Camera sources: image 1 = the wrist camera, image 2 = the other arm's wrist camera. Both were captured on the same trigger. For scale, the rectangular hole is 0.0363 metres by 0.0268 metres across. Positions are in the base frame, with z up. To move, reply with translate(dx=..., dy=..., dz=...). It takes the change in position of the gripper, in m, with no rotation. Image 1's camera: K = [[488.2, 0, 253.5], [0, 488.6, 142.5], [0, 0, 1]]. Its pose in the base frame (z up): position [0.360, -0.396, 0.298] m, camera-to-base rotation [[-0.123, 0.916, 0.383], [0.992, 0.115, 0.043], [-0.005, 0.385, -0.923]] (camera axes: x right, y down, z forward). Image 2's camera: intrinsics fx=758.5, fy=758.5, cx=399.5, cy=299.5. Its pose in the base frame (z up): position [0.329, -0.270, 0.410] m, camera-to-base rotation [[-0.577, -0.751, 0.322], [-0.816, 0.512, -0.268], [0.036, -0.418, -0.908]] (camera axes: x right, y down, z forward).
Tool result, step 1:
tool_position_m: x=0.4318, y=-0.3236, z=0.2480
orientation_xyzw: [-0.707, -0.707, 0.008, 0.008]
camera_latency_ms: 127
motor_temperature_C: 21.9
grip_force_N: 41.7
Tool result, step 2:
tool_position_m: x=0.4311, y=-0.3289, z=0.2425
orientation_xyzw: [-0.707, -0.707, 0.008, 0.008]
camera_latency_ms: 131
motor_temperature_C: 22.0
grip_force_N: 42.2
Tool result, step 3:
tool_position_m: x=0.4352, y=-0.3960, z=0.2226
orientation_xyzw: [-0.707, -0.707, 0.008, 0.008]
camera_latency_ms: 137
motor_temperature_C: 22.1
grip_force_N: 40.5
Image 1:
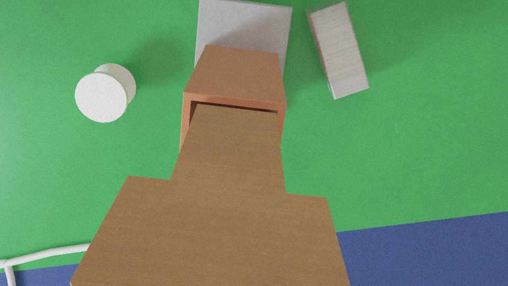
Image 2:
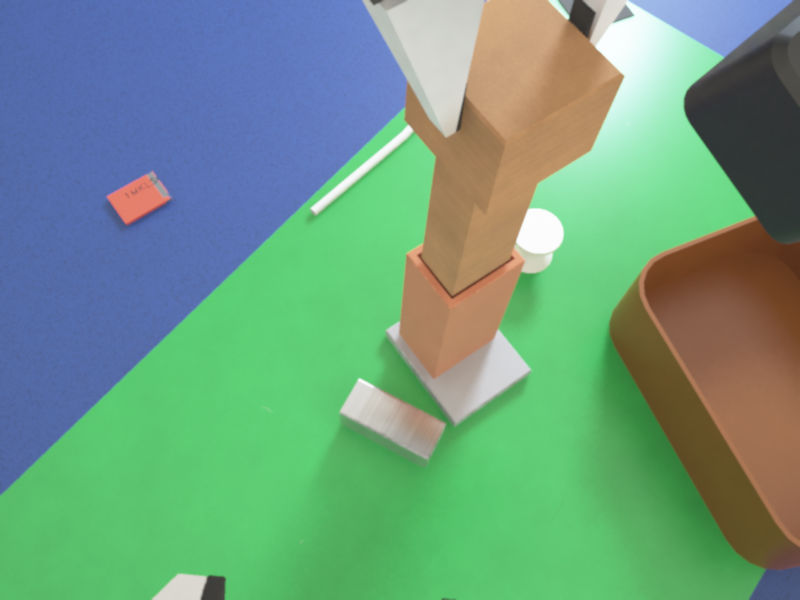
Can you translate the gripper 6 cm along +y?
translate(dx=0.0000, dy=0.0600, dz=0.0000)
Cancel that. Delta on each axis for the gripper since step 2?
x=0.0041, y=-0.0671, z=-0.0199
